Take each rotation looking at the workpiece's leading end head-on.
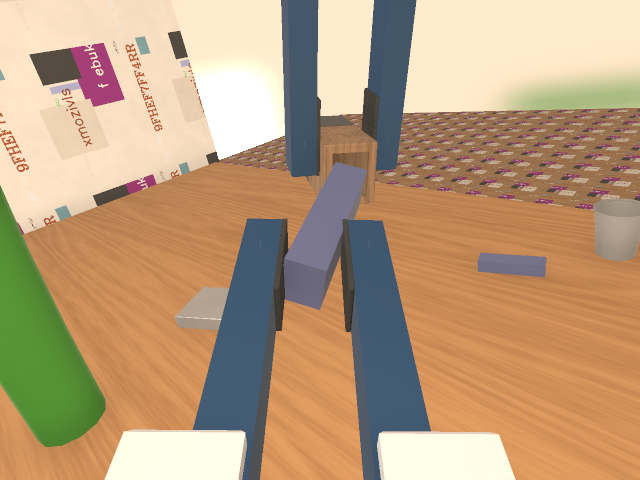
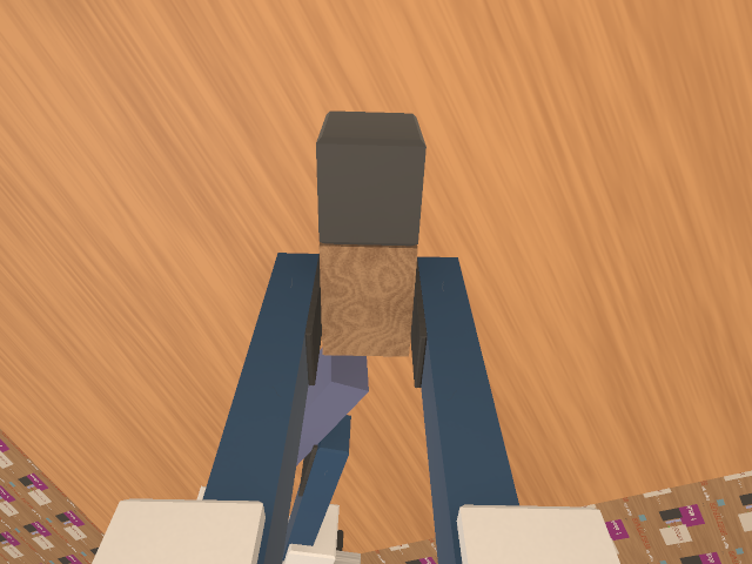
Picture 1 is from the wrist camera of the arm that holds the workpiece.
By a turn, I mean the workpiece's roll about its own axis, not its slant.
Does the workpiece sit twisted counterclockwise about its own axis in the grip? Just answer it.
Yes
